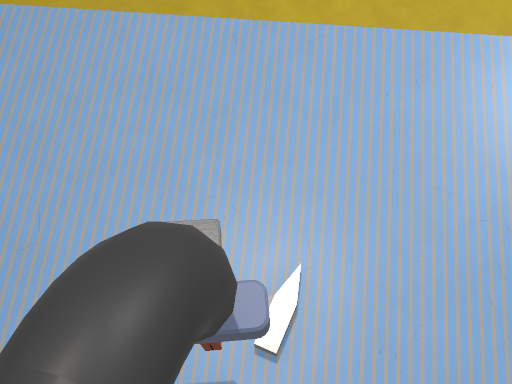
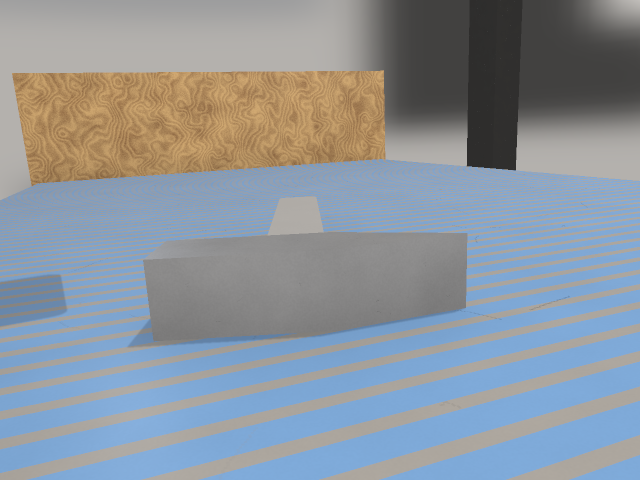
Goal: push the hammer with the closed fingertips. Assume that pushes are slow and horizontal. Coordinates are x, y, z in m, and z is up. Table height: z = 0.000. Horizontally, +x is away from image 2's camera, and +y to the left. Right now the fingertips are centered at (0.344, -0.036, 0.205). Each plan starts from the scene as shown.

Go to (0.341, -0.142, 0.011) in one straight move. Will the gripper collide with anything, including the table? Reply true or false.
true

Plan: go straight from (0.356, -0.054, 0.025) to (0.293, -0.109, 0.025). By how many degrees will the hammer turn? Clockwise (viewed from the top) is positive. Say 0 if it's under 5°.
-36

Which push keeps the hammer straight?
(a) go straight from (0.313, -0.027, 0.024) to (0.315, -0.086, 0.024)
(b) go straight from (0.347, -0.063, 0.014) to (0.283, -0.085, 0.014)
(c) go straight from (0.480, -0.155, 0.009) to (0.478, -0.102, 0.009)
(a)

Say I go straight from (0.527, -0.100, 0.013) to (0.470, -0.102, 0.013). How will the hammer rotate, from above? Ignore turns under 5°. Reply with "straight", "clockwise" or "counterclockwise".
straight

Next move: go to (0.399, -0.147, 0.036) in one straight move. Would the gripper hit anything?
No.

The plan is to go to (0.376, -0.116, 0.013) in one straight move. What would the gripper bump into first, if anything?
The hammer
